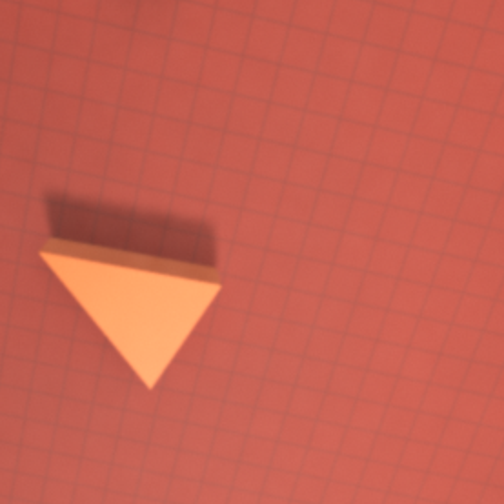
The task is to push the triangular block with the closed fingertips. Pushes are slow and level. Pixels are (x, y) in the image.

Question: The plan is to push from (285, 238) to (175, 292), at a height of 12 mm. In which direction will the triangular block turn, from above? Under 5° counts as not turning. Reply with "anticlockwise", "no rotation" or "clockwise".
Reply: clockwise
